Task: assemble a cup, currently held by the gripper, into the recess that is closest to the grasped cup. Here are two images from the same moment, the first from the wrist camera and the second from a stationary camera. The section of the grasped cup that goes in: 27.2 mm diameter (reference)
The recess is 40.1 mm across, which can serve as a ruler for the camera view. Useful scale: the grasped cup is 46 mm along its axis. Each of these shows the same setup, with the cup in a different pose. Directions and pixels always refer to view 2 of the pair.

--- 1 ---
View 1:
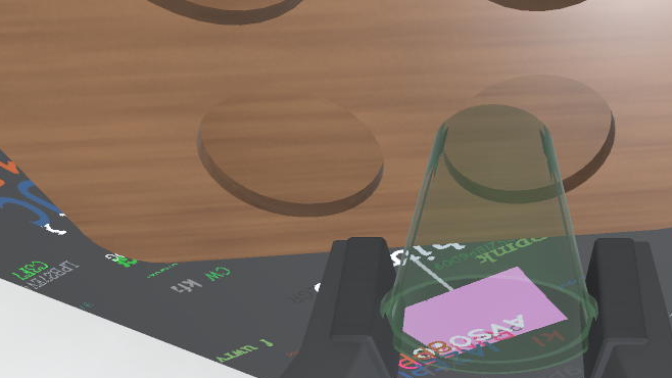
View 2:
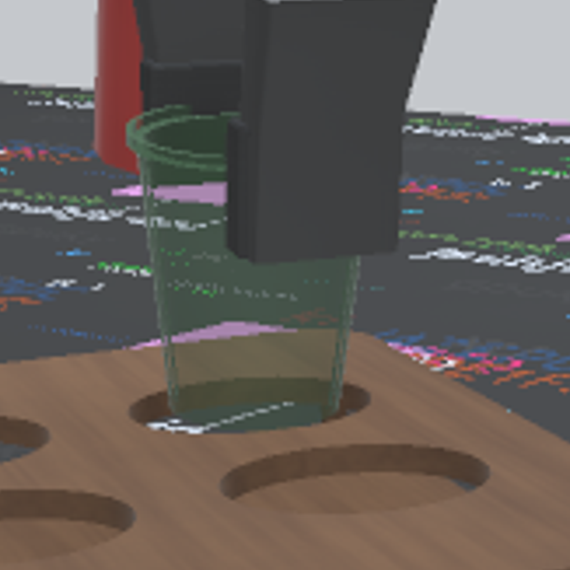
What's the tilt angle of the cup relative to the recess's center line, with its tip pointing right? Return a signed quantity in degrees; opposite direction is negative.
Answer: -3
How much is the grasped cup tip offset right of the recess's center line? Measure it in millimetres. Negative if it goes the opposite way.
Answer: 0.8
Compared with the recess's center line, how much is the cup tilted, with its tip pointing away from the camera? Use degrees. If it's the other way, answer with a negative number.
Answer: 6
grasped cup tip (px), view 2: (254, 403)
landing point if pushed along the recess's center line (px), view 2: (255, 415)

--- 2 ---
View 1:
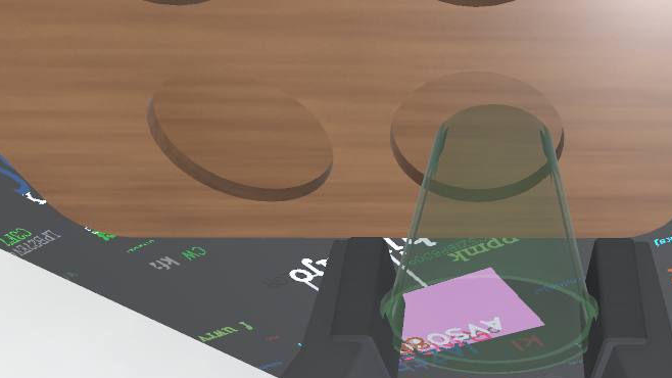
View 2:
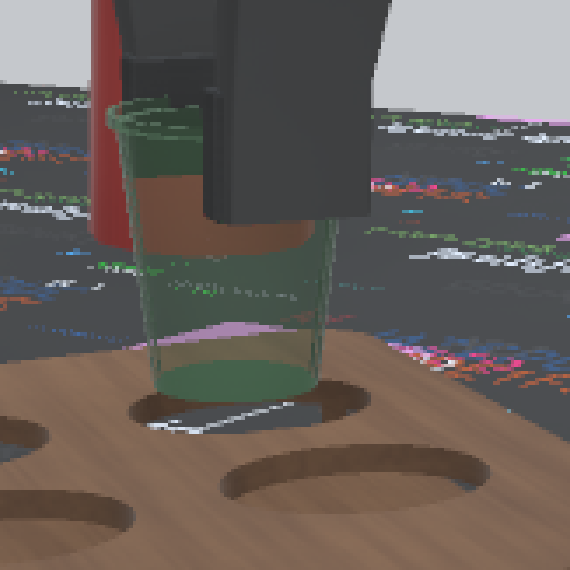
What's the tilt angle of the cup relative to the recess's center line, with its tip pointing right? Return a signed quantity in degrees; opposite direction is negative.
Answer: -2
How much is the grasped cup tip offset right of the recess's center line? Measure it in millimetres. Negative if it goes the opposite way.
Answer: -2.0
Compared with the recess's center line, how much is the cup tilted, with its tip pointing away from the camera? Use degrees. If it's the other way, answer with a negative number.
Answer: 1
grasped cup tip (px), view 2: (236, 383)
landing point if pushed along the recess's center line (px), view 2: (237, 400)

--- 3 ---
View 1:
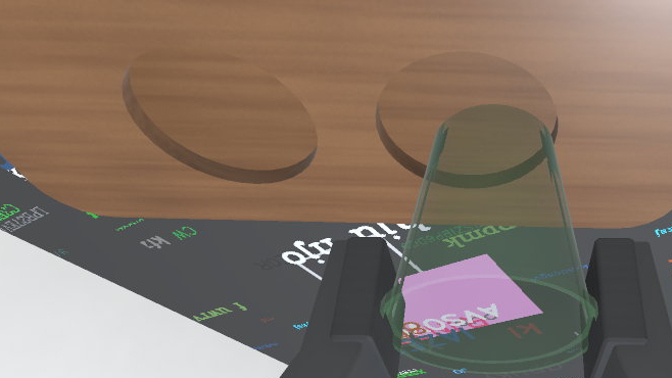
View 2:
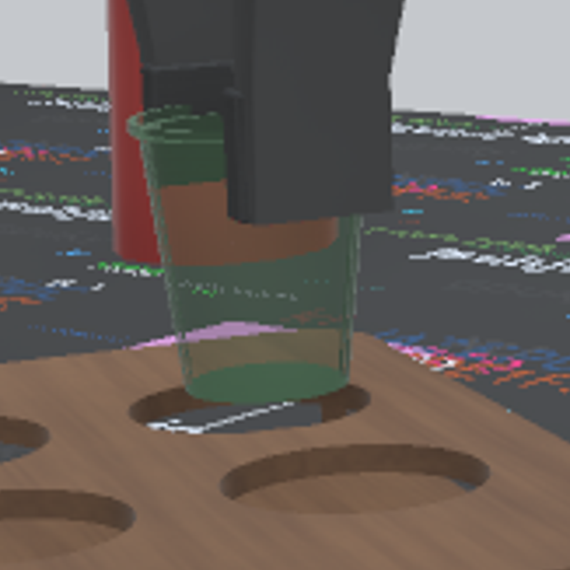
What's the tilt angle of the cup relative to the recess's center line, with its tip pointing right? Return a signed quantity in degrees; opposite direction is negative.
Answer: 0
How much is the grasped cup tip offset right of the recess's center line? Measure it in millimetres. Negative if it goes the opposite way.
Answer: 3.1
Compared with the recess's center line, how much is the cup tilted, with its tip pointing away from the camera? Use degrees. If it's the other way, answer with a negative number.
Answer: 0
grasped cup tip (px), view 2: (267, 384)
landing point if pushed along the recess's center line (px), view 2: (267, 393)

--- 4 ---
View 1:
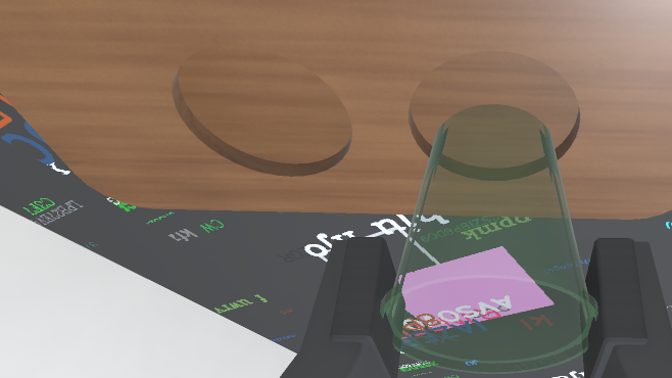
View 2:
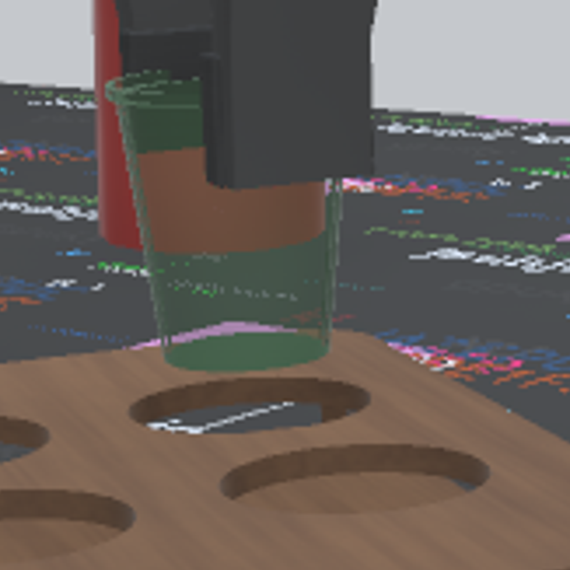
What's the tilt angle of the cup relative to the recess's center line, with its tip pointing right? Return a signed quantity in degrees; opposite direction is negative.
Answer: 0
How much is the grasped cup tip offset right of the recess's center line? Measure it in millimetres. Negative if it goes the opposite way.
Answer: 0.0
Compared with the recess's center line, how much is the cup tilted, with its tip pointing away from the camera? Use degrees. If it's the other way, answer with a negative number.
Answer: 0
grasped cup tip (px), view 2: (246, 353)
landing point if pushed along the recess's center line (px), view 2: (249, 404)

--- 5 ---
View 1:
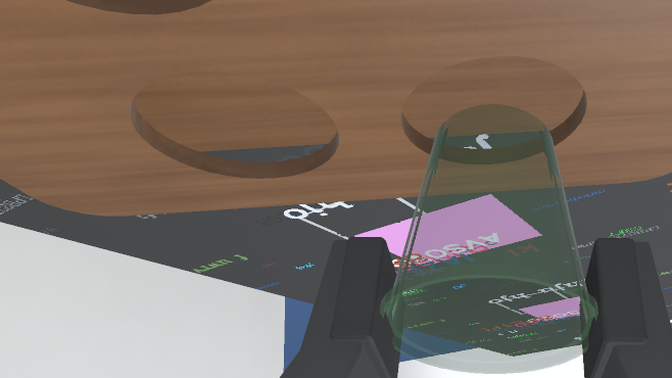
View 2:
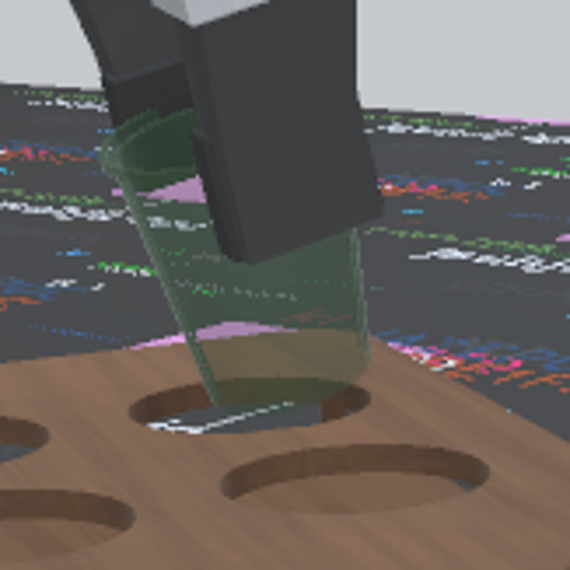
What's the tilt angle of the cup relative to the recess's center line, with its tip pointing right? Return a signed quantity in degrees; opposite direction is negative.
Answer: 11
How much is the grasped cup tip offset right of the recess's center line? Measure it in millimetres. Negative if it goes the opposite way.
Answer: 7.0
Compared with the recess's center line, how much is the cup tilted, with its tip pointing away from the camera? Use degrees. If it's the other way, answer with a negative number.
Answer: 10
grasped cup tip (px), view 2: (290, 377)
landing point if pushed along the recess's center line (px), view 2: (291, 399)

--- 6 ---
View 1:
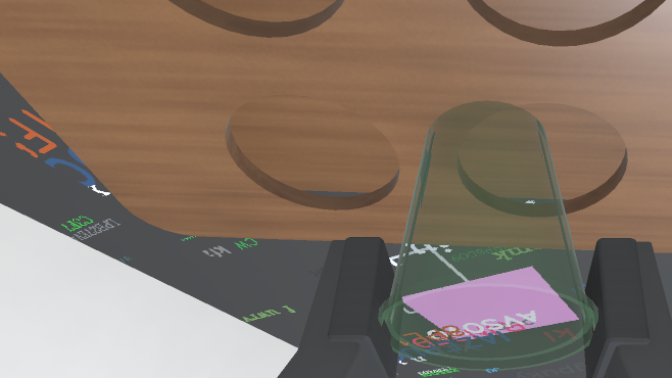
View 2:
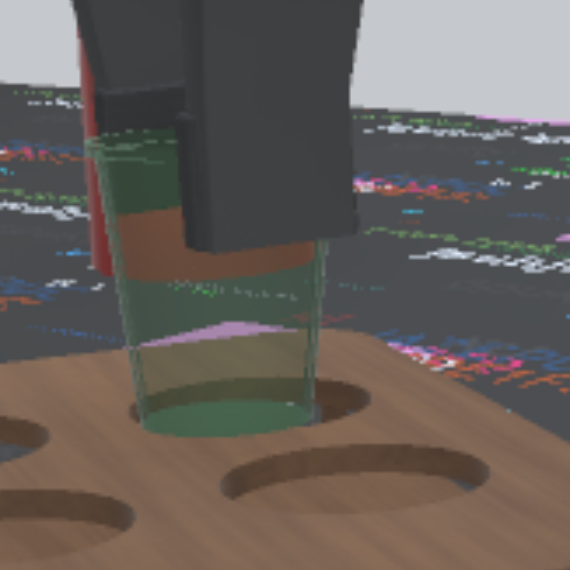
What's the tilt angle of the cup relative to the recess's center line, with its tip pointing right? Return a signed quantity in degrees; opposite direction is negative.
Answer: -1
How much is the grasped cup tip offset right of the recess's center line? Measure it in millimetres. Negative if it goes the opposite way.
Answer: -3.8
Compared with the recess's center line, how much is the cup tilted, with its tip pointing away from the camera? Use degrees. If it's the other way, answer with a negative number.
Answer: -3
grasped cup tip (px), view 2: (226, 420)
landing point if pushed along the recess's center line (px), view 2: (227, 426)
